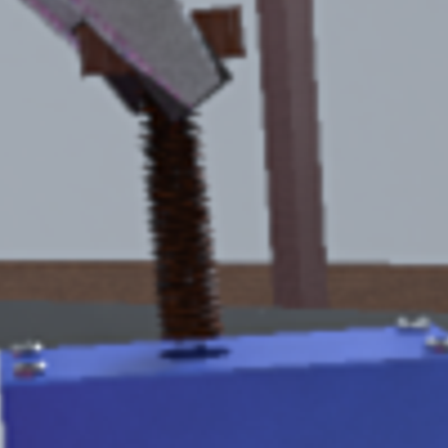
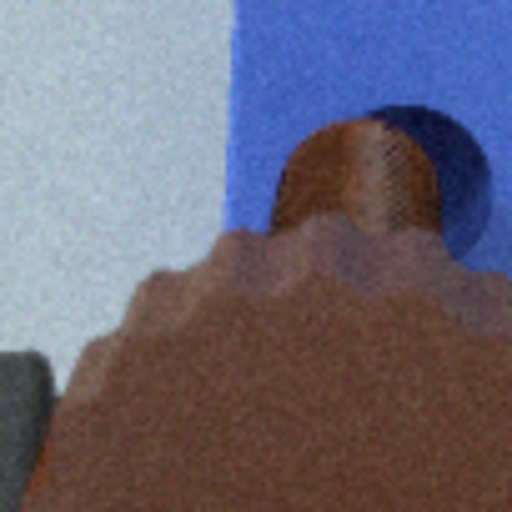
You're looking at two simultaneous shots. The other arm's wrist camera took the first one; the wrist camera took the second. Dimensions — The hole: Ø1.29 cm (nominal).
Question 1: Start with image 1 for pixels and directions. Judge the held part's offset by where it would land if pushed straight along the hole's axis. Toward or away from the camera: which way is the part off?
Away from the camera
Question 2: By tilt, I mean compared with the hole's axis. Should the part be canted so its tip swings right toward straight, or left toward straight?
Left
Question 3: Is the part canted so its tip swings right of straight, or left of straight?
Right
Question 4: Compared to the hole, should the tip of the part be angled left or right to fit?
Left.
